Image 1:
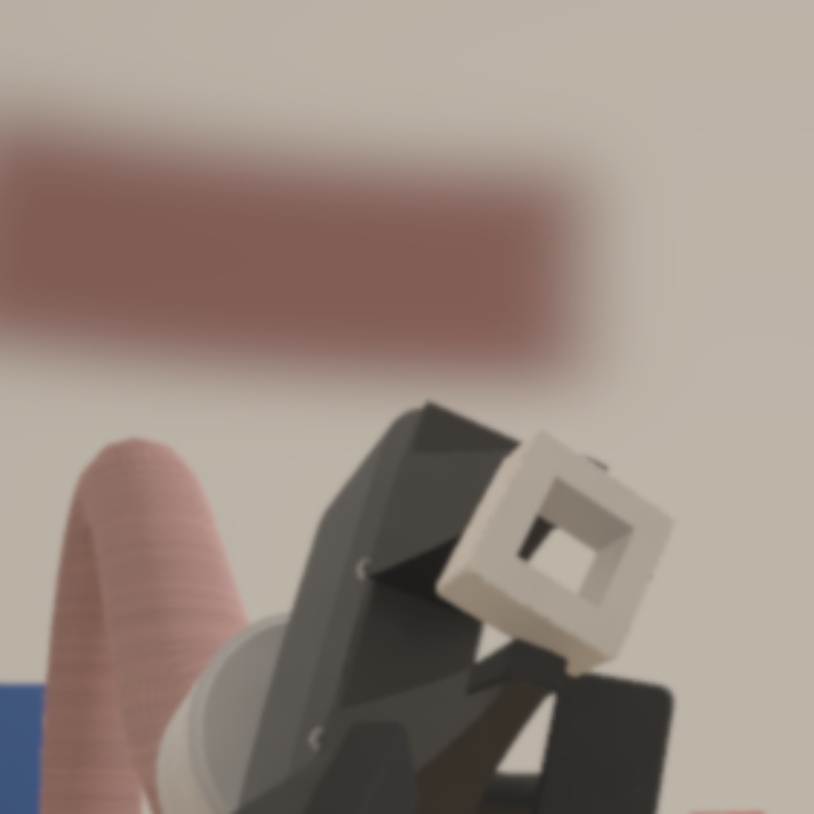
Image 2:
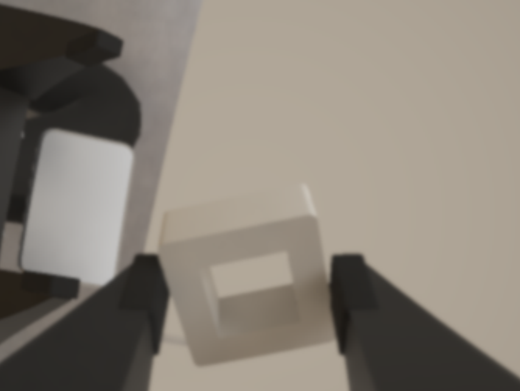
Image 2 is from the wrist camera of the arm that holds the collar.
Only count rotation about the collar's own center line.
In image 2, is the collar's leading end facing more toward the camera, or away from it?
Away
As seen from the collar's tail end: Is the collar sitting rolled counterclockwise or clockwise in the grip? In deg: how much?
Counterclockwise, 12 deg
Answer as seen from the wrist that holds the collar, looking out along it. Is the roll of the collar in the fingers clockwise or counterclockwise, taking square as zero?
Counterclockwise
